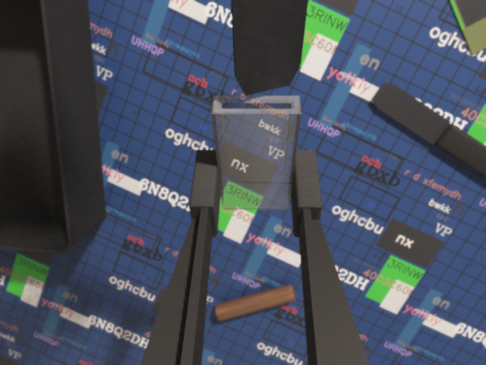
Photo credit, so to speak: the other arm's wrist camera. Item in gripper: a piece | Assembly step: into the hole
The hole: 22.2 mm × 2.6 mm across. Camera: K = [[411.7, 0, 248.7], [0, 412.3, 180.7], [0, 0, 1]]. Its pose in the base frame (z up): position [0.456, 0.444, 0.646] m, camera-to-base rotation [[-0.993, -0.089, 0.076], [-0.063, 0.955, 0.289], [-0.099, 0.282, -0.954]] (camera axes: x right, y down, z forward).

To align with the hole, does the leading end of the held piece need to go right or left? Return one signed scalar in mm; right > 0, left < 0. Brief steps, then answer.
Tip at (267, 90), hole at (256, 103)
Gap along the axis ≈ 2.5 mm
Pushed straight in, it lands at (267, 96)
Its miss has a component of 10.9 px right
Scale that way ≈ 3.14 px/mm
Offset = 10.9 / 3.14 = 3.5 mm
Answer: -3.5
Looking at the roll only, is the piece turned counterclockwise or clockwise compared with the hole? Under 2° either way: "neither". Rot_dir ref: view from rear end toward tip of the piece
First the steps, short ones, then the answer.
Across its tip, its midline runs from (245, 95) to (289, 85)
Matched to the hole, that would run from (244, 89) to (290, 90)
So it's rolled about 19° counterclockwise
Answer: counterclockwise
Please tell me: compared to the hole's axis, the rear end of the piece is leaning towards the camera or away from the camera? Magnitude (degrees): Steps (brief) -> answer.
Tip at (267, 90)
20 mm back along its center line: (269, 34)
If it were straight, that would be at (269, 34)
The difference has a component of 0.0 px away from the camera
At about 2.18 px/mm, that's 0.0 / 2.18 = 0.0 mm
Its rear end leans asin(0.0 / 20) = 0° that way
Answer: 0°
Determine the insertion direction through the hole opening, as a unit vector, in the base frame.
[0.00, 0.79, -0.61]
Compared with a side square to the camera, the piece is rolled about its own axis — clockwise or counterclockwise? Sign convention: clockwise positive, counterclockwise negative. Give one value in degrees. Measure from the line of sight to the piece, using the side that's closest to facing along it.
-21
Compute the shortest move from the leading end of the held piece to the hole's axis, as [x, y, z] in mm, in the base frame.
[3.1, 2.4, 3.1]
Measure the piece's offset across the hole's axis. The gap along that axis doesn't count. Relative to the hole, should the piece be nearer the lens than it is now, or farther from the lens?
Nearer
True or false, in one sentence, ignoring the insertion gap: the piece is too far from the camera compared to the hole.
True, it is too far from the camera.
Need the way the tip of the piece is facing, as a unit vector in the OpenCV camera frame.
[0.01, 0.59, 0.81]
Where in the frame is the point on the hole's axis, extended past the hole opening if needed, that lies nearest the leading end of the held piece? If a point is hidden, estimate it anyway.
(256, 97)
